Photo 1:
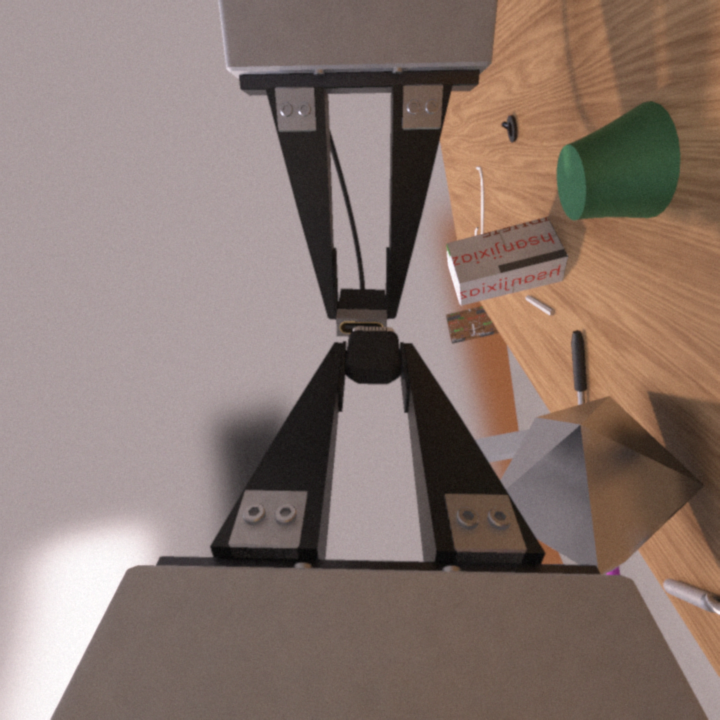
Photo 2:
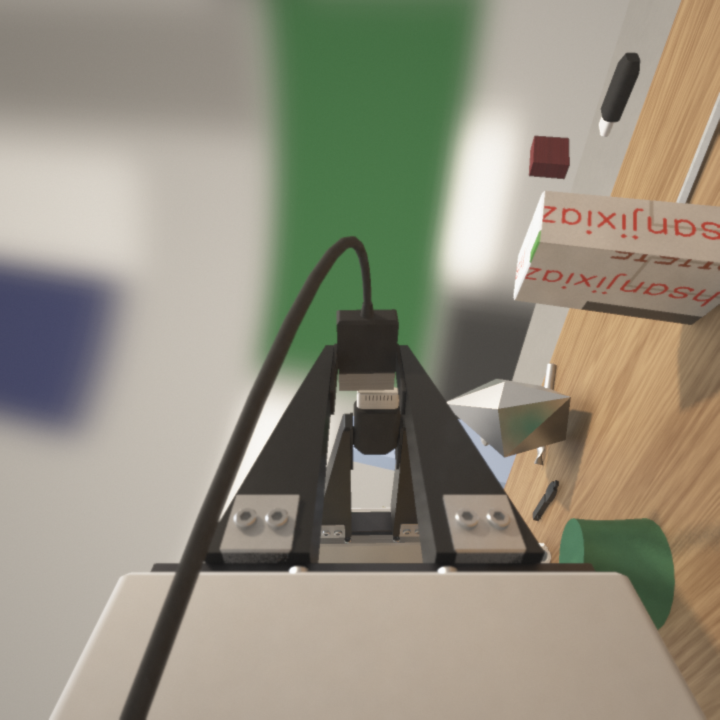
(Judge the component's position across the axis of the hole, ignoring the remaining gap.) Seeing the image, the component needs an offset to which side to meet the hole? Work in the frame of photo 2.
The left
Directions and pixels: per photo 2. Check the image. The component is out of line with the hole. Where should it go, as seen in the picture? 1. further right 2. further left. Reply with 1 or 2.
2
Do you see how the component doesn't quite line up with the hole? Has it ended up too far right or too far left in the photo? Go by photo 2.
It's ended up too far right.
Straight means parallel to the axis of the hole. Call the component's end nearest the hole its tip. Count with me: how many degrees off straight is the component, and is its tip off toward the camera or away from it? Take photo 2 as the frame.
3 degrees, away from the camera.
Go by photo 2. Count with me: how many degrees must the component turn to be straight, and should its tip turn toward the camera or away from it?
3 degrees, toward the camera.
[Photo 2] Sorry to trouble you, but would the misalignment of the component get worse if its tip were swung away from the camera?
Yes
